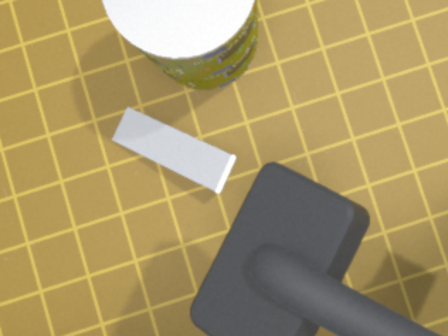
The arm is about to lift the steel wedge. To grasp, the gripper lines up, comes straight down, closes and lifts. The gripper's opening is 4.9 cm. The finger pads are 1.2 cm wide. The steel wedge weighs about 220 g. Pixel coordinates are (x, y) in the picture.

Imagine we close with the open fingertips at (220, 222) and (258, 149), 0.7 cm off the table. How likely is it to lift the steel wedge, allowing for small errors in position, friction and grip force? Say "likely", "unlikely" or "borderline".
borderline
